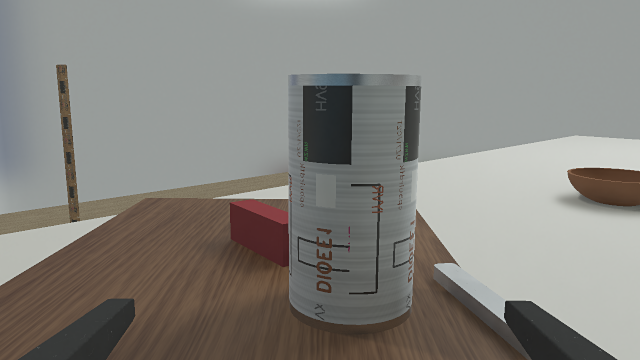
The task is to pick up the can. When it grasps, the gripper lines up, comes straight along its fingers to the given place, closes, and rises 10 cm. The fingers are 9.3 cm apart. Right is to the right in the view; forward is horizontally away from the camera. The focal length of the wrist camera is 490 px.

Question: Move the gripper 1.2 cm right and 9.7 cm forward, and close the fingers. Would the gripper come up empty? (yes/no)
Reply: yes
